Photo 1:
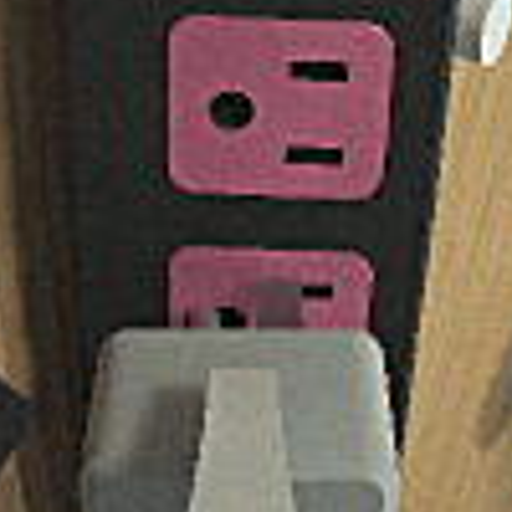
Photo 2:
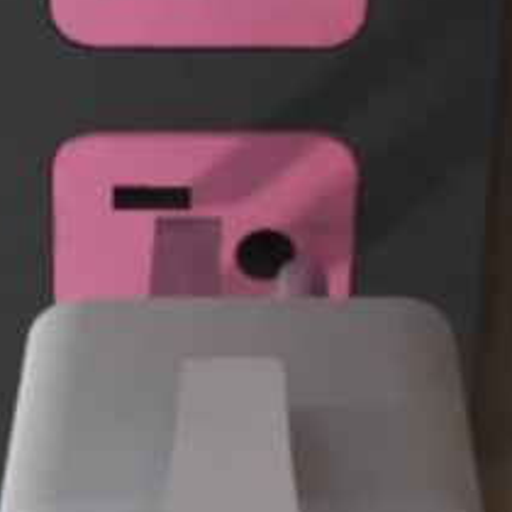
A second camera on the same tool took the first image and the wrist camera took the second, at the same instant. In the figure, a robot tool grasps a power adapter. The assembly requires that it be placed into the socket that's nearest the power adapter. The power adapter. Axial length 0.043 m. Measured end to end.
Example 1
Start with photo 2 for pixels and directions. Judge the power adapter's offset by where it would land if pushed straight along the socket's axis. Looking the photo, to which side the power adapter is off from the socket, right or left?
Right
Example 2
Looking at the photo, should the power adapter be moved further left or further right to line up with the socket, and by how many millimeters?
Further left, 3.6 mm
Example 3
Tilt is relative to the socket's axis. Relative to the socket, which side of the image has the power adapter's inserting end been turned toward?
Right
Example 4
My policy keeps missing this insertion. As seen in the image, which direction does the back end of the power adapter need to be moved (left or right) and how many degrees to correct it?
Right, 2 degrees
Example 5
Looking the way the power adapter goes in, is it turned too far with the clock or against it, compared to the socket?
Against it
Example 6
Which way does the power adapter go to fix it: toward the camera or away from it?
Toward the camera, 2.1 mm.
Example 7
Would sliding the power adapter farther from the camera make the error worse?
Yes
